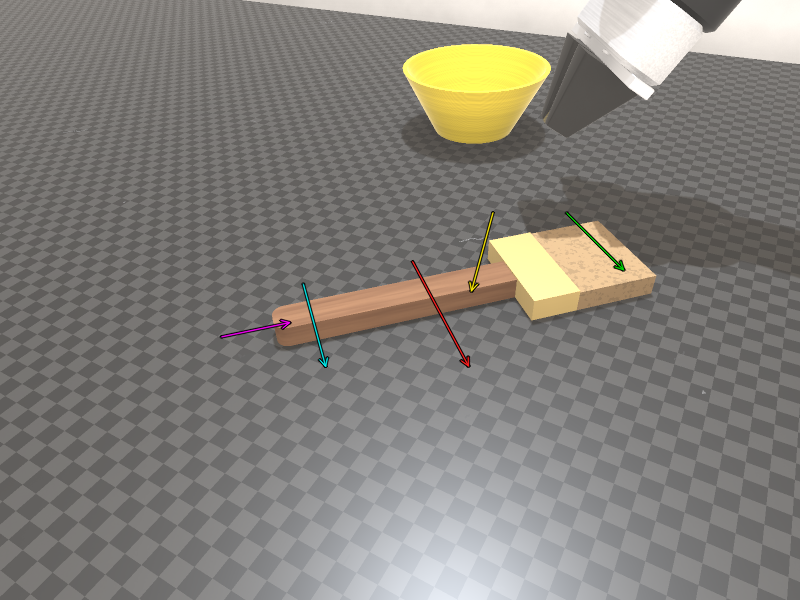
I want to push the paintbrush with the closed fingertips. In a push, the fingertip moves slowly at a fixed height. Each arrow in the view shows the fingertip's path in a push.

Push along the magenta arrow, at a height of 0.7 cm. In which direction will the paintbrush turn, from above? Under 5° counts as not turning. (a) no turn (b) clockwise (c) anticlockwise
a
